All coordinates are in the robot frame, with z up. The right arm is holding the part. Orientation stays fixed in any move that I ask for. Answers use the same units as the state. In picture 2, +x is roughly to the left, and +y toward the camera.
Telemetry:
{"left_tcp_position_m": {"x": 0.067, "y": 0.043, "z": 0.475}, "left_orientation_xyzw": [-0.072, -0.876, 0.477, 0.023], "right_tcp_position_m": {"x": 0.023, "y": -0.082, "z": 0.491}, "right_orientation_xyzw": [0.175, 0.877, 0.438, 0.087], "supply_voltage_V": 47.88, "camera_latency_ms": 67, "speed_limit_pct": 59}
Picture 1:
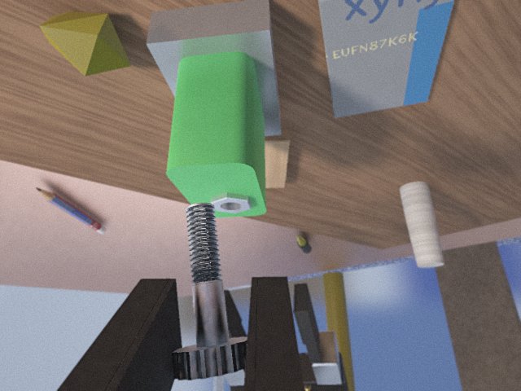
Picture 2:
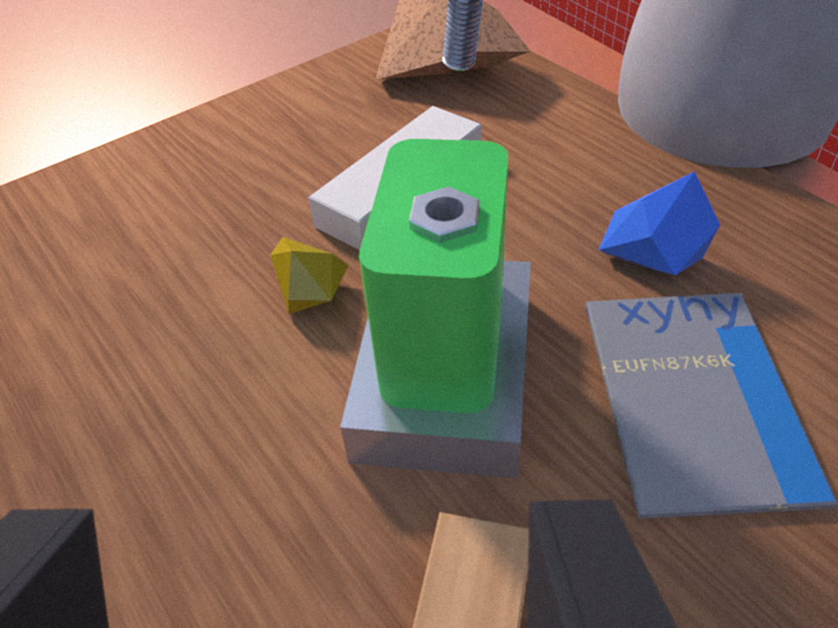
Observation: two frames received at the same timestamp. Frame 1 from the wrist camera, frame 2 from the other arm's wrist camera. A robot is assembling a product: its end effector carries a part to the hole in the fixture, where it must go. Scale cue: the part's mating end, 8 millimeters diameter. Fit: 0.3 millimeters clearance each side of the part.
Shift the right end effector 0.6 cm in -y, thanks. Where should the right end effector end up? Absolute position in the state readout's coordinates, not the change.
{"x": 0.023, "y": -0.088, "z": 0.491}
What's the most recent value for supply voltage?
47.88 V
